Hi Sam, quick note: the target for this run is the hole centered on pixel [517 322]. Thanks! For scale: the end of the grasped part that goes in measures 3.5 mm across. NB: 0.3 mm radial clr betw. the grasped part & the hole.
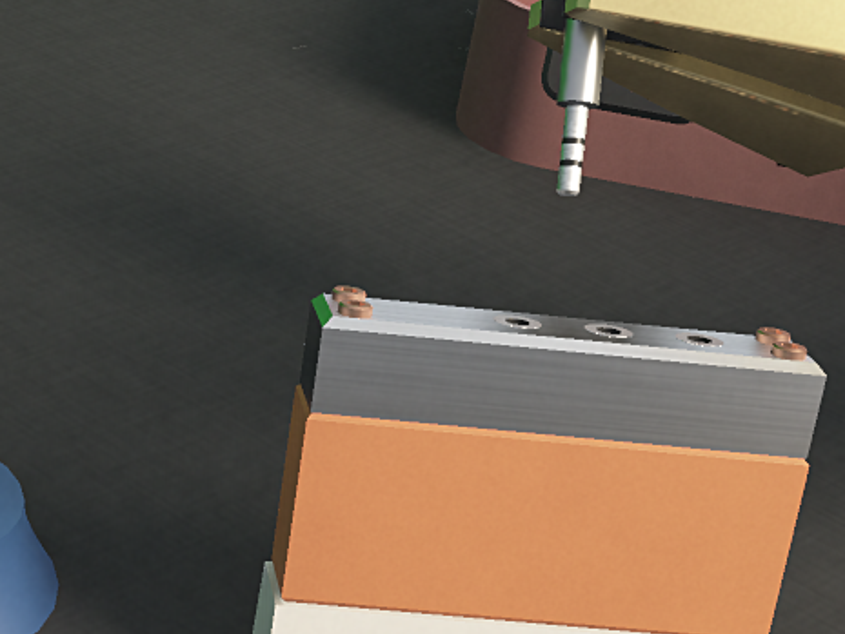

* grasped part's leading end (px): (567, 195)
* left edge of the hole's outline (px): (504, 320)
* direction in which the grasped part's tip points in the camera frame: [-0.10, 0.99, 0.05]
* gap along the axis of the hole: 23.2 mm
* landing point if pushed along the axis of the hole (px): (540, 339)
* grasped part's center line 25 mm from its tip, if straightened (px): (597, 31)
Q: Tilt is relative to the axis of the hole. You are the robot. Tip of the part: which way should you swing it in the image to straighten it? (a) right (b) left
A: b
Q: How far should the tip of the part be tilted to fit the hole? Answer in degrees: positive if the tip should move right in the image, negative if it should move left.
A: -4°
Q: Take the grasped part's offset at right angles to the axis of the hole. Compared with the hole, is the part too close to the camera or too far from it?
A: Too close
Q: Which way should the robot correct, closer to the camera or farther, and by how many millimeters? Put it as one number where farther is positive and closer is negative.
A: +9.3 mm
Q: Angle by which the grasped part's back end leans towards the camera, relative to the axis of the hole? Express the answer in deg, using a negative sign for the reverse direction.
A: -20
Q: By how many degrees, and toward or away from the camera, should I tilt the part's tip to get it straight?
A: 20 degrees, away from the camera.
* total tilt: 21°
